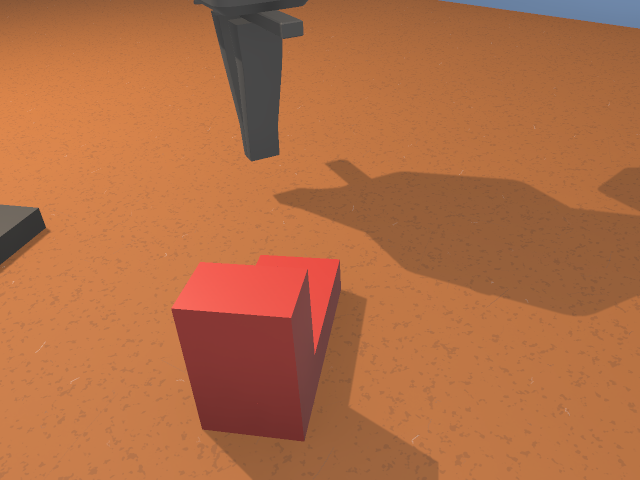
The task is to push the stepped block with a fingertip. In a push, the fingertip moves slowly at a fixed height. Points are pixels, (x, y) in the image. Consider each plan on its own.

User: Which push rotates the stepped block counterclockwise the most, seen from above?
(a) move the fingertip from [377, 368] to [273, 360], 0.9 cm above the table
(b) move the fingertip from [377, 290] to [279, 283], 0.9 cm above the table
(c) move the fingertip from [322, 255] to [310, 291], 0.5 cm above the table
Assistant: (b)

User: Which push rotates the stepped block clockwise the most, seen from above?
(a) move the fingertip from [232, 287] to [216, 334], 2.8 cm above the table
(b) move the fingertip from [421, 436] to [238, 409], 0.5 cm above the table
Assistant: (b)
